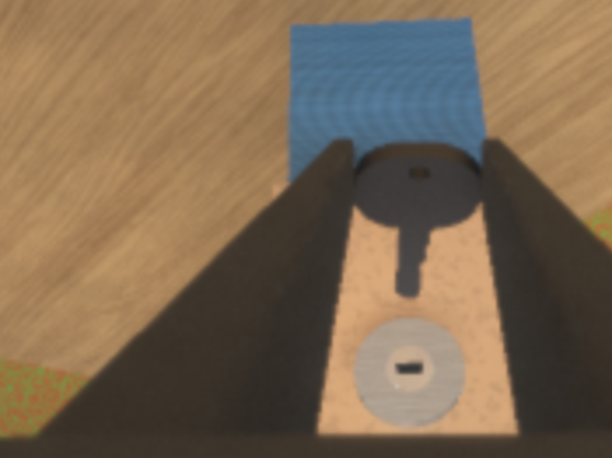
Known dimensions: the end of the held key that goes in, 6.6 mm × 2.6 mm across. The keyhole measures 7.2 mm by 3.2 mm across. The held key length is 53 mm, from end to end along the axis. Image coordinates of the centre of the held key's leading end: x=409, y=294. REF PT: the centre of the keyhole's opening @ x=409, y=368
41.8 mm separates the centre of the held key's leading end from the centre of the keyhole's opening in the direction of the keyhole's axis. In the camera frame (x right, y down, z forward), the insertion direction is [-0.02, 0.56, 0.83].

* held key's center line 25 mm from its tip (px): x=414, y=234
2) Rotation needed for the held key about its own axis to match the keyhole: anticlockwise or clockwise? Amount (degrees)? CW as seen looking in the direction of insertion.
Unclear from this view: probably between 13.0° clockwise and 22.0° anticlockwise. I'd look again from closer, or from another side.
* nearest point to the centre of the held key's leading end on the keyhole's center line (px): x=408, y=296
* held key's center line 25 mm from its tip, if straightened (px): x=408, y=237
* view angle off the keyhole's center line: 22.4°
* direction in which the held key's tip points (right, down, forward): [-0.06, 0.58, 0.81]
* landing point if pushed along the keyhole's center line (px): x=410, y=366
